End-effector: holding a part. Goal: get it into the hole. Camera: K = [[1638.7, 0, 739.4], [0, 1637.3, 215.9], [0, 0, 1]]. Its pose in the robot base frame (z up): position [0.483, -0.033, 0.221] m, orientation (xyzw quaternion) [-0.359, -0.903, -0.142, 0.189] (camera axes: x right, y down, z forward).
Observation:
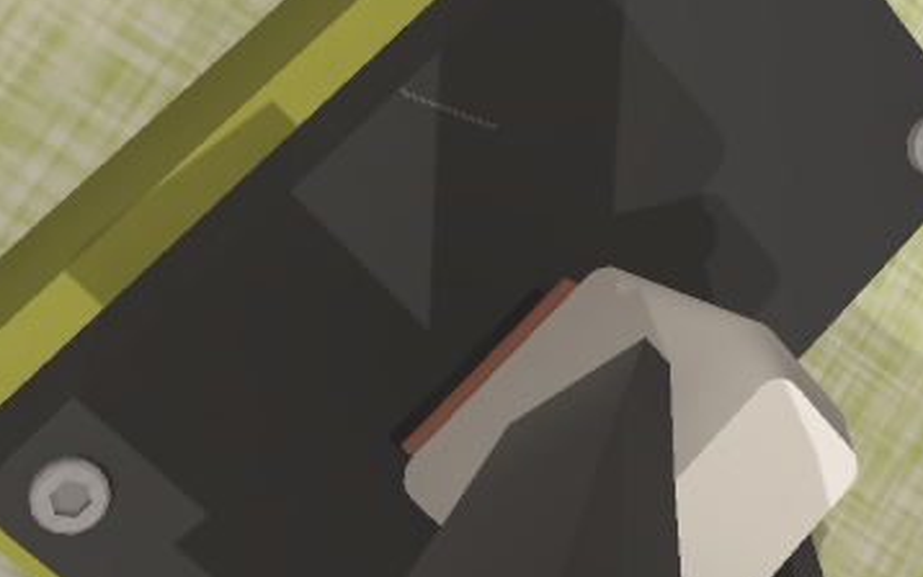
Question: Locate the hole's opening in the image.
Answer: (498, 388)
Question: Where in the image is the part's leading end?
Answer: (514, 392)
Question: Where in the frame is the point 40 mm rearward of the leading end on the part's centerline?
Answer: (722, 525)
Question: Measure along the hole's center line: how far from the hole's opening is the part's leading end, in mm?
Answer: 9.2 mm
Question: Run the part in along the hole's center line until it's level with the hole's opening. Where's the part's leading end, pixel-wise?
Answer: (482, 370)
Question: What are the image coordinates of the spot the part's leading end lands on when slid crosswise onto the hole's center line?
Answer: (532, 411)
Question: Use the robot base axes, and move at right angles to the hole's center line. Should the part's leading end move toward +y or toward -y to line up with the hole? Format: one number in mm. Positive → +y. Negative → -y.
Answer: +2.4
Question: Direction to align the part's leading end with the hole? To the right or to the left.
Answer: right
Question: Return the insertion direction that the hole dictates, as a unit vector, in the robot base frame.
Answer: [0.00, 0.00, -1.00]
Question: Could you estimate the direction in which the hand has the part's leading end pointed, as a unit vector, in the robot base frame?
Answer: [0.01, -0.01, -1.00]
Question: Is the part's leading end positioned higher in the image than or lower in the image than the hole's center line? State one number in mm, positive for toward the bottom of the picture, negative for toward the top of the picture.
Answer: -1.9
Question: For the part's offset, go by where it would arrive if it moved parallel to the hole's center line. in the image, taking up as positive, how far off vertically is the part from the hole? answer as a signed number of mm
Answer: +1.9 mm
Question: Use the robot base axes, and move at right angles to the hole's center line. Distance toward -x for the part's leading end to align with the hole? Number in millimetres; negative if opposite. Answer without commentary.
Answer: -0.1
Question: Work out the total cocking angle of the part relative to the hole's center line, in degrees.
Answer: 1°
